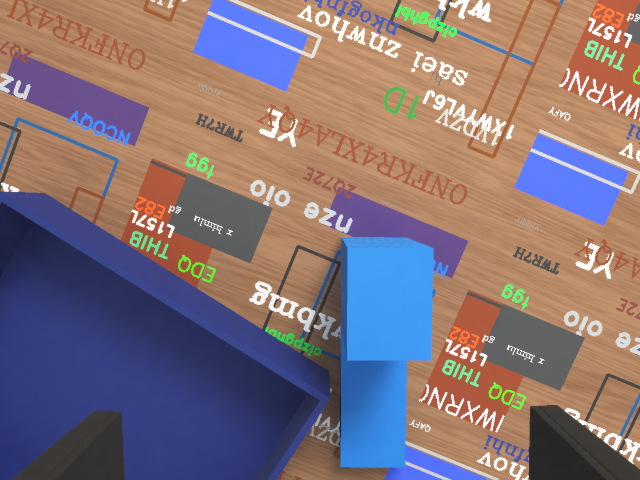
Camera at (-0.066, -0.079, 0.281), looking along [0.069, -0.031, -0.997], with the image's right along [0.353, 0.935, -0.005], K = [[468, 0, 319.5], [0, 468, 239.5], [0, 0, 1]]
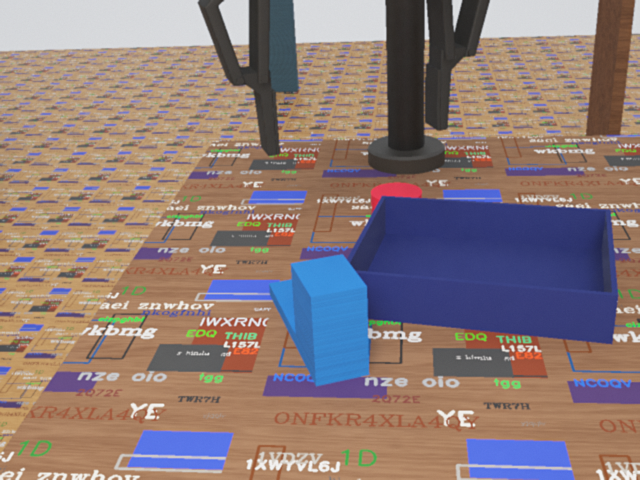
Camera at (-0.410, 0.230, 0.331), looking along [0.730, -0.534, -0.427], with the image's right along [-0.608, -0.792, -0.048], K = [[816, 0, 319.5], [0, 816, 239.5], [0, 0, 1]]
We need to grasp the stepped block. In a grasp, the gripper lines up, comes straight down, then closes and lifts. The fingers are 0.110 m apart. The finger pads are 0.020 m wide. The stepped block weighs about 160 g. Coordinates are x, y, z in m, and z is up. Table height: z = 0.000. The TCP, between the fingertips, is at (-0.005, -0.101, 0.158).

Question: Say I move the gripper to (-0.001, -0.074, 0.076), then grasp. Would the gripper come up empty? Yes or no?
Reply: Yes
